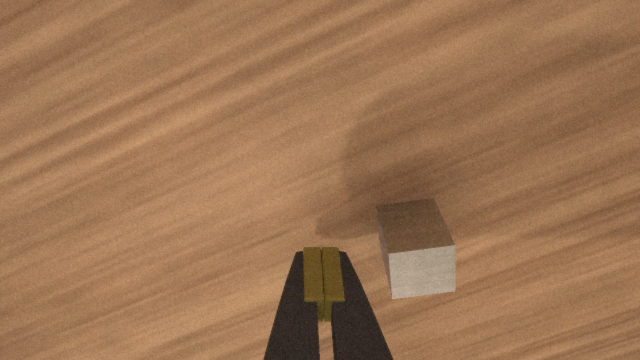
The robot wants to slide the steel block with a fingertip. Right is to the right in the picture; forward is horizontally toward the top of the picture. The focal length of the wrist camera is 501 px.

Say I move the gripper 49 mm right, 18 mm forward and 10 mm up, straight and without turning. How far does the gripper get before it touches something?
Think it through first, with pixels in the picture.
Path of the gripper's tip: [320, 257] to [467, 230]
Height above the table: 15 mm to 25 mm
After 12 mm, a finger hits the steel block at [389, 267].
Answer: About 12 mm
